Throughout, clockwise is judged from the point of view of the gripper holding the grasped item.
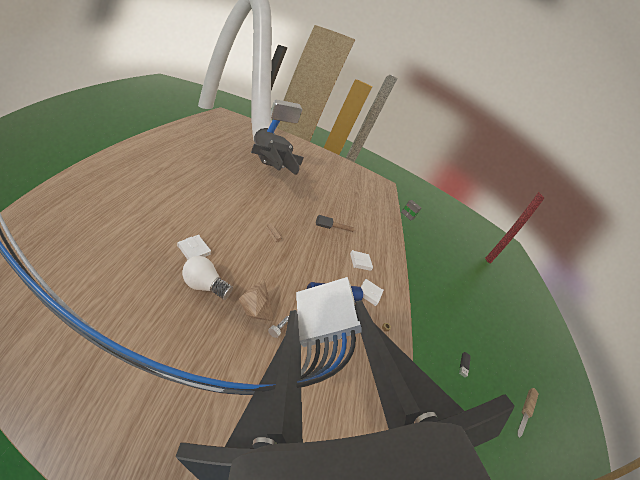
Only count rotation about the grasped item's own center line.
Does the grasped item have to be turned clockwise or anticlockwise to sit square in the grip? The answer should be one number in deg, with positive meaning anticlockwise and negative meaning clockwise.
-13

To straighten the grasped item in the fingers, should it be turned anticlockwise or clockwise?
clockwise
